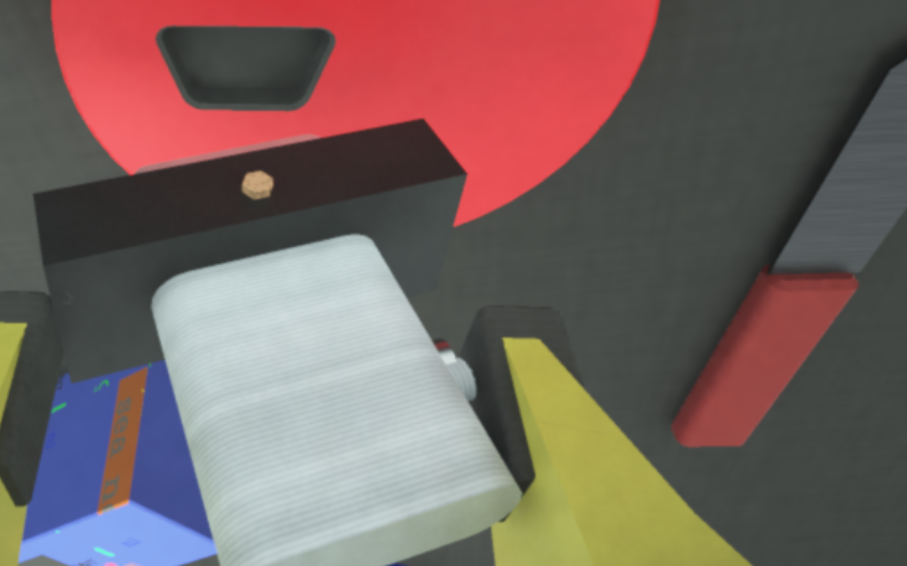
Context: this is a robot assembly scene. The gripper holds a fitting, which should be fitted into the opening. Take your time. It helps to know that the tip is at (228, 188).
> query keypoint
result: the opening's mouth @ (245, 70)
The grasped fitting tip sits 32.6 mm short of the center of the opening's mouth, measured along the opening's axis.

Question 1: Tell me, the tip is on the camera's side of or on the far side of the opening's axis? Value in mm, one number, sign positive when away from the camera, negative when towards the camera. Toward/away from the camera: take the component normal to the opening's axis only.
0
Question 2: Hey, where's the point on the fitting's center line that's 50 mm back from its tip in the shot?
(355, 485)
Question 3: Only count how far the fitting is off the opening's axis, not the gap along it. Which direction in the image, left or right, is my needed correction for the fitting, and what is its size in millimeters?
Right, 2 mm
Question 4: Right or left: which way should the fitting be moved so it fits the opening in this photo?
right
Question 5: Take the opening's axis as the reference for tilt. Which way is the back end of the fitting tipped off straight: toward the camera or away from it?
The back end is tipped toward the camera.
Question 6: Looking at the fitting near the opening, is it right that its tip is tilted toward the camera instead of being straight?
No
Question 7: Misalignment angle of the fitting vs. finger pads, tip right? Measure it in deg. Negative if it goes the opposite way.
-19
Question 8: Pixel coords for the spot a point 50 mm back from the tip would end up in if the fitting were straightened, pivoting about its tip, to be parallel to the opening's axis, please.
(208, 509)
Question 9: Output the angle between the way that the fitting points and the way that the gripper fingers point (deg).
19 degrees
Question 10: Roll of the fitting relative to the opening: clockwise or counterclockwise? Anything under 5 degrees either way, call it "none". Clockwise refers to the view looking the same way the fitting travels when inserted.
none
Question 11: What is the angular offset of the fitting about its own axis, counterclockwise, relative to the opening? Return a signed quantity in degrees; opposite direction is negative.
-1
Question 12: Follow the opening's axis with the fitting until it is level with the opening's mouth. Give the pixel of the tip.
(235, 69)
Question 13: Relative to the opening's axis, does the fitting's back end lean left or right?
Right
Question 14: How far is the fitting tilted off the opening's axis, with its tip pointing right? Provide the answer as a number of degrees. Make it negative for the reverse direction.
-19
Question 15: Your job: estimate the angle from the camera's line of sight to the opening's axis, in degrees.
36 degrees
